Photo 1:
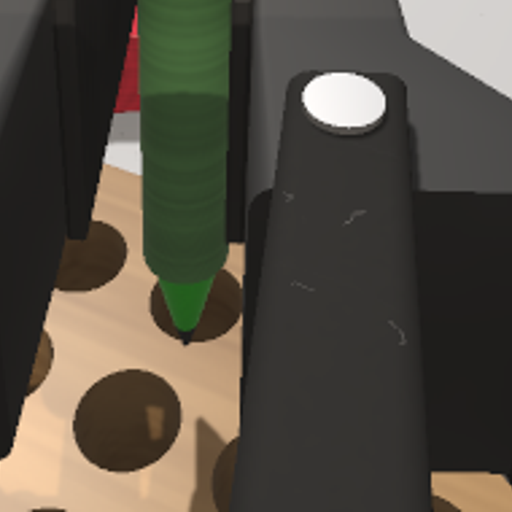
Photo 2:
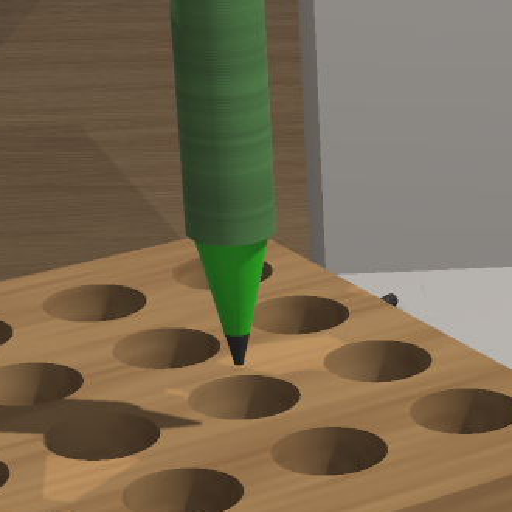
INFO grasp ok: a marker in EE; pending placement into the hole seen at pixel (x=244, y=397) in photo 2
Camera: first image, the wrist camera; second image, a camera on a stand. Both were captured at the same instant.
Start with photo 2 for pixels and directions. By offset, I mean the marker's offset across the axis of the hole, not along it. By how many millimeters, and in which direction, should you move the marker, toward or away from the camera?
9.1 mm away from the camera
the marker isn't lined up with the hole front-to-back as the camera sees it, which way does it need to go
back, away from the camera
